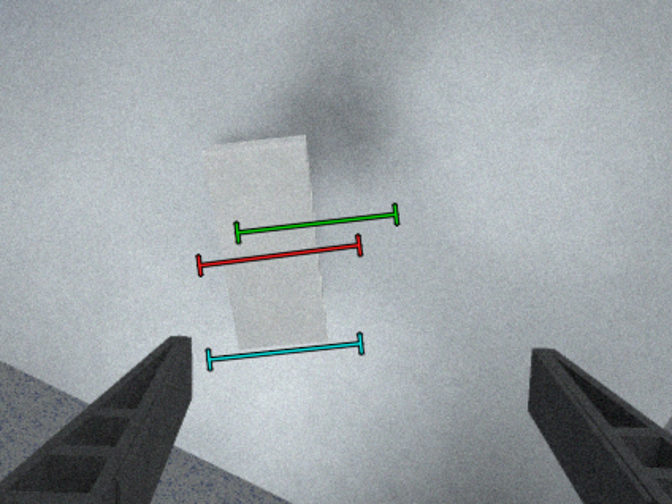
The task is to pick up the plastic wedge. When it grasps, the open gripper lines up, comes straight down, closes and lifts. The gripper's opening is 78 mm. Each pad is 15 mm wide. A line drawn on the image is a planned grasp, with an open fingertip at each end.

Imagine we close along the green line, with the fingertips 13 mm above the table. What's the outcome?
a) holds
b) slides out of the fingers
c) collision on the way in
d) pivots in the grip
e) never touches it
c
